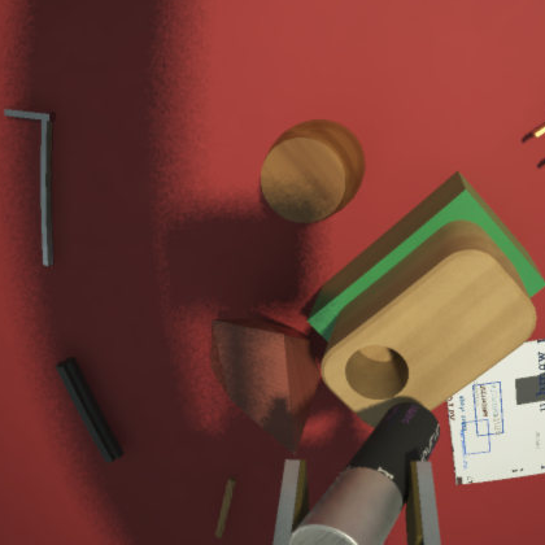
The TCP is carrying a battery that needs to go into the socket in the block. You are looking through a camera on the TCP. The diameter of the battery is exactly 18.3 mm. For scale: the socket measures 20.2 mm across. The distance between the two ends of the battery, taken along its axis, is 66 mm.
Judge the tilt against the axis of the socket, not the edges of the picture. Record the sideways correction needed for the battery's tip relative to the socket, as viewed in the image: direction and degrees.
Left, 15°
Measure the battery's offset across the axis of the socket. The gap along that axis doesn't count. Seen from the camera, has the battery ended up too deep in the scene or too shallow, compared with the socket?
Too deep
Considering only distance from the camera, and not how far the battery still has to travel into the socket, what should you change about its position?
Move it closer to the camera
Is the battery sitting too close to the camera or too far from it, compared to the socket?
Too far
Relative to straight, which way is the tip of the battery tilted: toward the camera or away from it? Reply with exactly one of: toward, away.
away
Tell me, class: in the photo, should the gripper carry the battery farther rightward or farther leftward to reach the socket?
It should carry it farther leftward.
